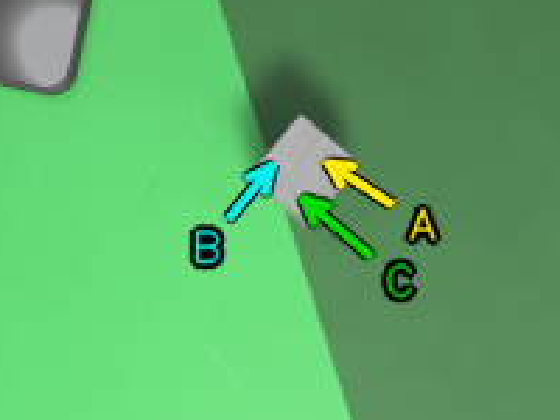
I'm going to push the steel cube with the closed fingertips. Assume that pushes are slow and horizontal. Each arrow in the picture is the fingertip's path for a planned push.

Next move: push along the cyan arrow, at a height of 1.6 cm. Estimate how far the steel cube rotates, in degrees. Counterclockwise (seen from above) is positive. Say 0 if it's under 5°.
-33
